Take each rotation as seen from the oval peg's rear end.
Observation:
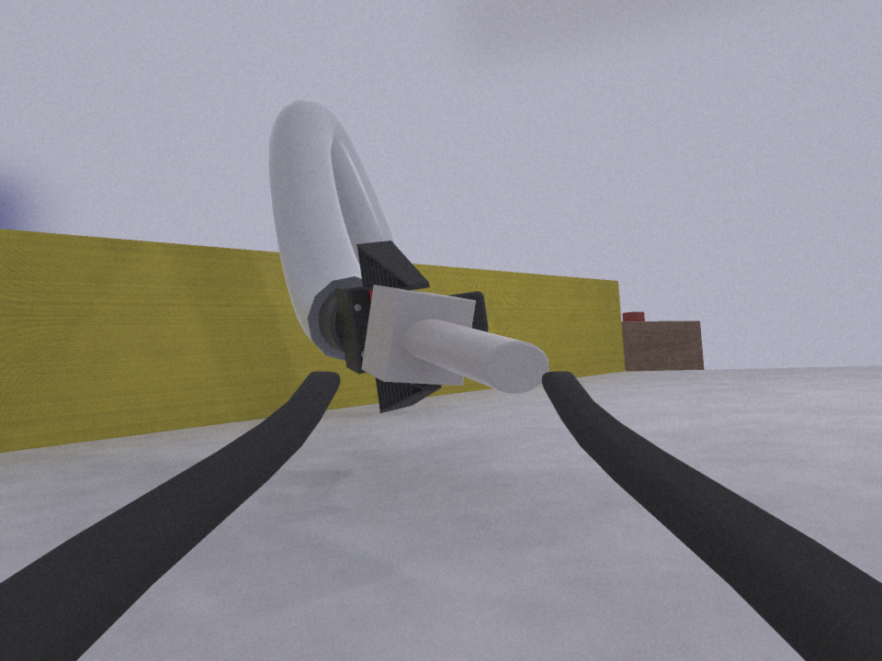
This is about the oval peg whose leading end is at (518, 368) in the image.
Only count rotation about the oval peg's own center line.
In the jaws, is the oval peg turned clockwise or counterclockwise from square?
counterclockwise
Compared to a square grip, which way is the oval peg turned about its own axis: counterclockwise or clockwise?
counterclockwise
